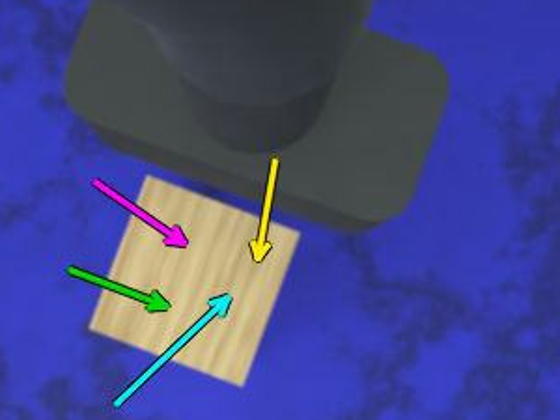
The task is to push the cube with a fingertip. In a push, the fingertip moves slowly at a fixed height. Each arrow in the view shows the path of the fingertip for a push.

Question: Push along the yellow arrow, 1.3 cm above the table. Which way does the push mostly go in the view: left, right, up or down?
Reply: down

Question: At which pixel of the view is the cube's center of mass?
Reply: (200, 282)

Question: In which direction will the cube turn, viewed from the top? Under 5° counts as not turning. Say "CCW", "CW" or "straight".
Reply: CW
